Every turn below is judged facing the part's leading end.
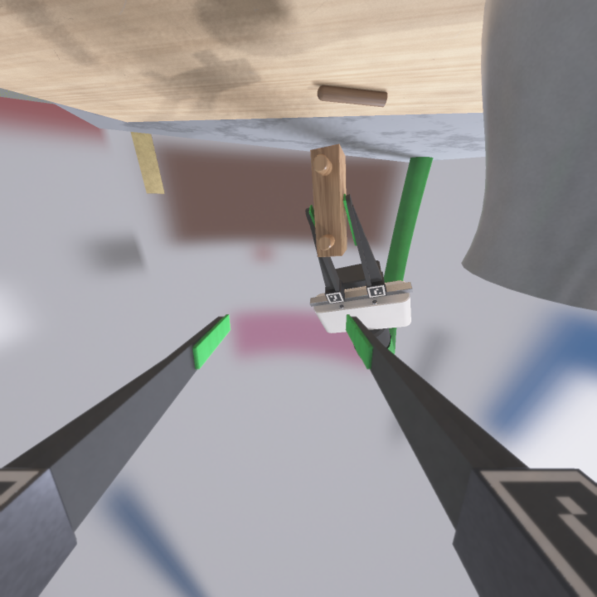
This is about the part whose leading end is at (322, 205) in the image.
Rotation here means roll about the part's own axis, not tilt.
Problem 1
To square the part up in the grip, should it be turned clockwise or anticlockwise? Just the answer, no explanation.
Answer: anticlockwise
